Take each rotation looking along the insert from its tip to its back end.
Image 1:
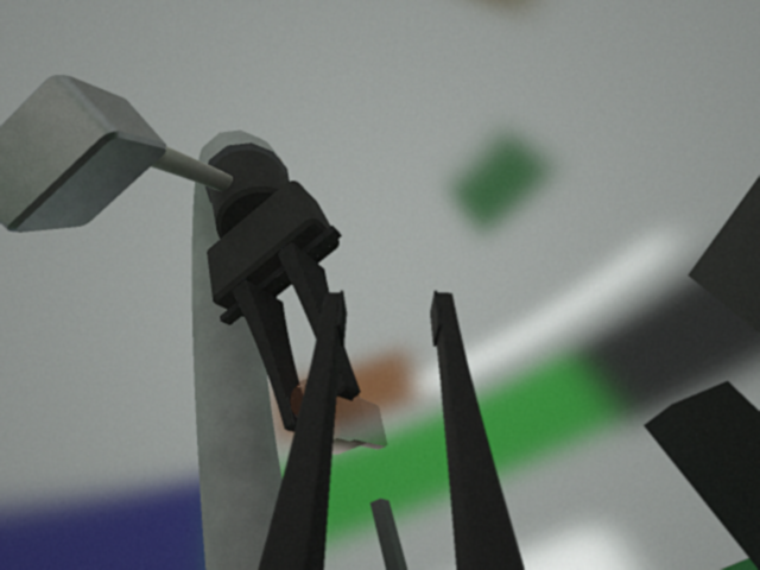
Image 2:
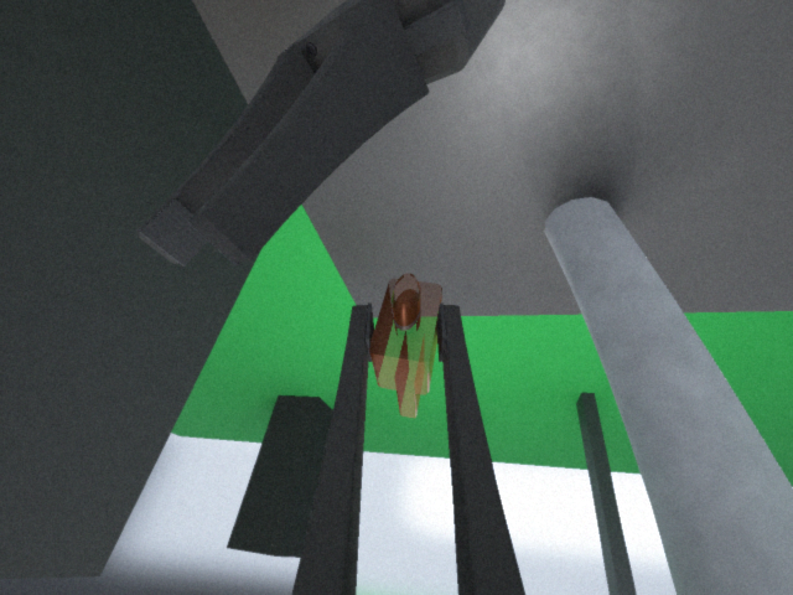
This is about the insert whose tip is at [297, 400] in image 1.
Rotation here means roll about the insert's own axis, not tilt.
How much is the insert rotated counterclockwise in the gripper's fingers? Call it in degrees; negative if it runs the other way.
-12
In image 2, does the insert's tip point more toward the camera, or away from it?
Toward
